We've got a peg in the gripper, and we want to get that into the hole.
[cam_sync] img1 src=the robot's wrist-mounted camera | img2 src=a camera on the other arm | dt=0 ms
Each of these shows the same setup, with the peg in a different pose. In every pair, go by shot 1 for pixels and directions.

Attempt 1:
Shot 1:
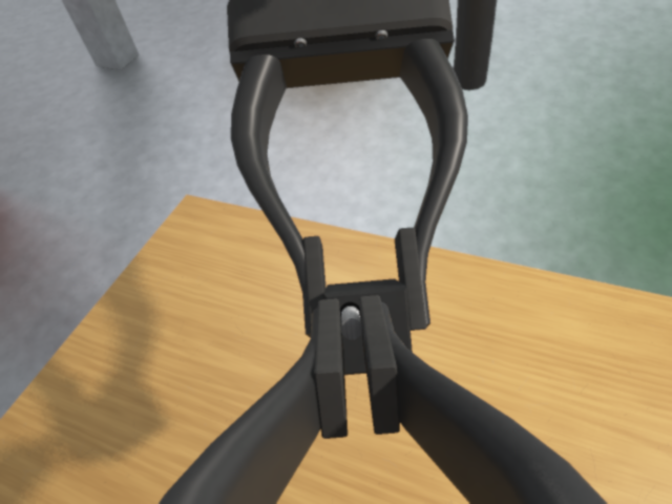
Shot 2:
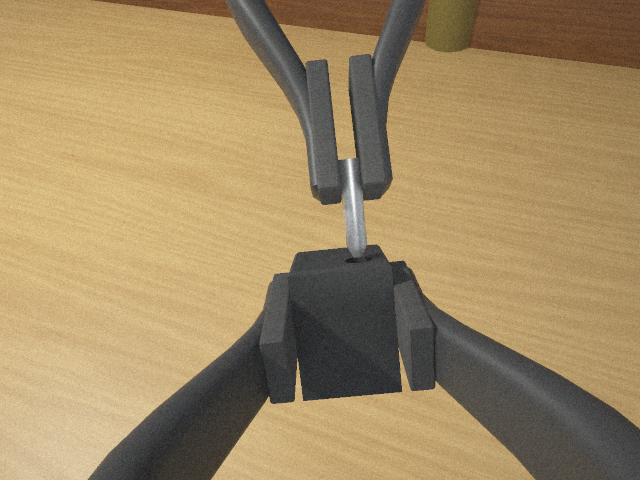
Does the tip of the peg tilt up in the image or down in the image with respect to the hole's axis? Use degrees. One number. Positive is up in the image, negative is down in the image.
0.0
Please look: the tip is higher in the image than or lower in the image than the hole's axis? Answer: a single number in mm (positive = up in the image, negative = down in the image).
0
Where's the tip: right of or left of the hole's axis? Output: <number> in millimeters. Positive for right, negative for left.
0
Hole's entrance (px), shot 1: (350, 313)

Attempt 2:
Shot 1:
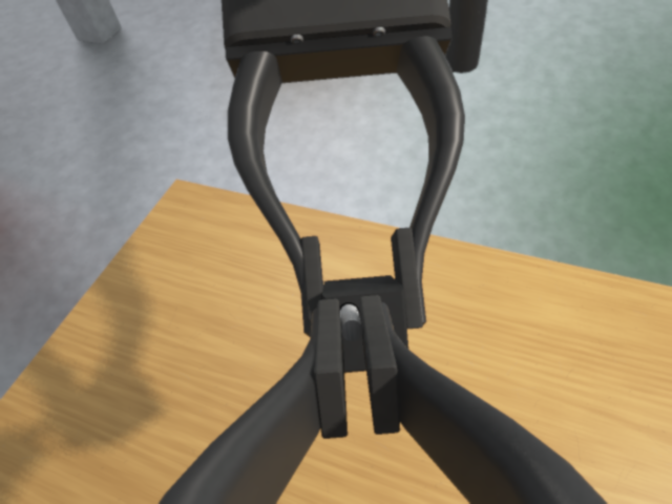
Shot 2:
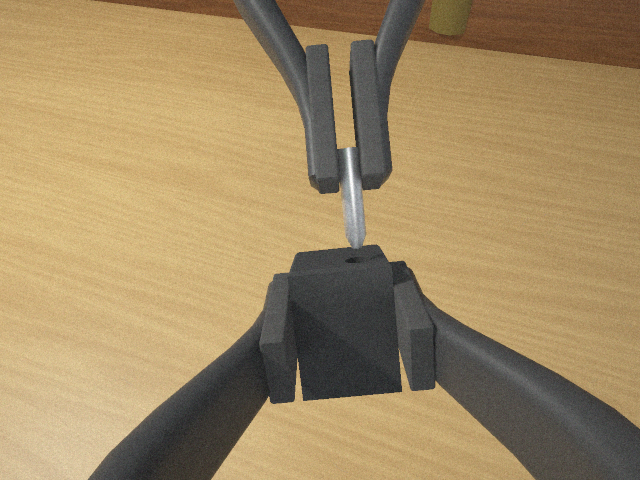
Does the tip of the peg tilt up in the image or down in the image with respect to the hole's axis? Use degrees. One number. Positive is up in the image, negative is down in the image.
0.0
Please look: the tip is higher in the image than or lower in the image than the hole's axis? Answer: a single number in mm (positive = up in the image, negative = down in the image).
2
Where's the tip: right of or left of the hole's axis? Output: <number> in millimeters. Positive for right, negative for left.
0
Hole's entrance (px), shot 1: (348, 313)

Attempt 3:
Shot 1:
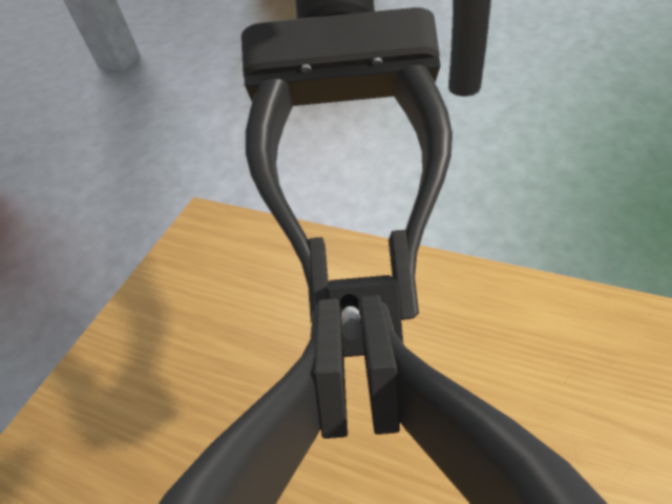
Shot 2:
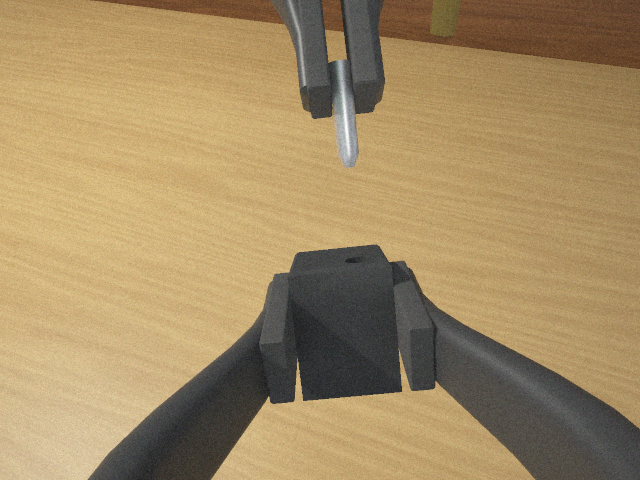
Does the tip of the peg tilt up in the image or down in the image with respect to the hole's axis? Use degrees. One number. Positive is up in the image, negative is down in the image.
-0.1
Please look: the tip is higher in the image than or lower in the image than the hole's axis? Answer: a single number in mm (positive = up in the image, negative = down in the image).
0
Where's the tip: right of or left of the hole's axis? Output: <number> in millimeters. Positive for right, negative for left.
0
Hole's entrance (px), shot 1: (349, 303)

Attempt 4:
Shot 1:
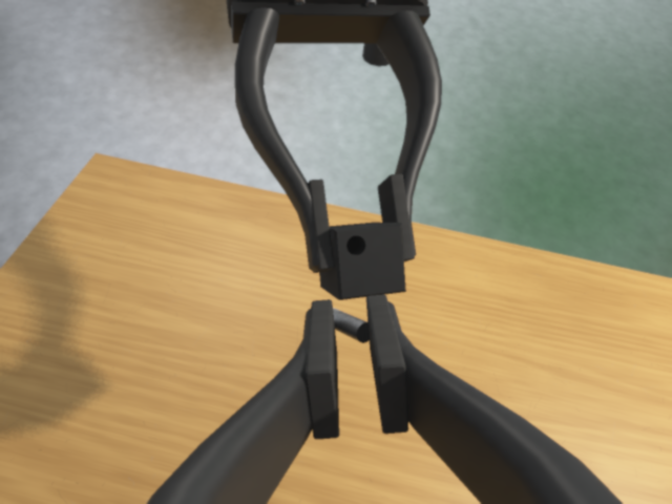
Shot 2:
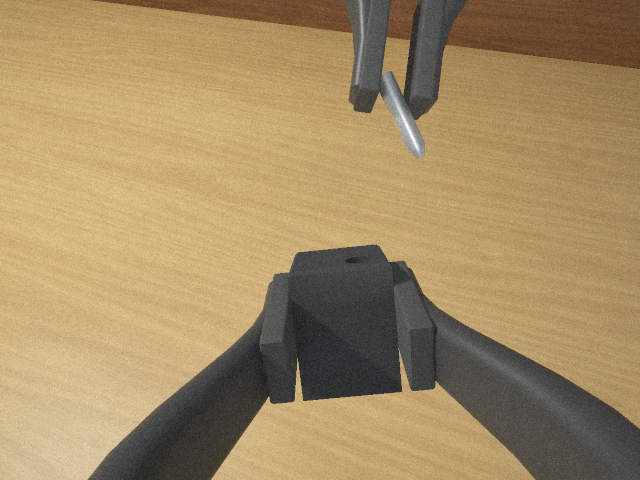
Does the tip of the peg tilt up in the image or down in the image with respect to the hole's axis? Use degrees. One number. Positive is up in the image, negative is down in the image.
4.2
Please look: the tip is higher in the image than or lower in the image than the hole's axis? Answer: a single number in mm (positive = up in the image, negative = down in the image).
-21
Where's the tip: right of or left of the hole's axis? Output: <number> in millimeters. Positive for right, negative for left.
-24
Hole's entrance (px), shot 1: (356, 245)
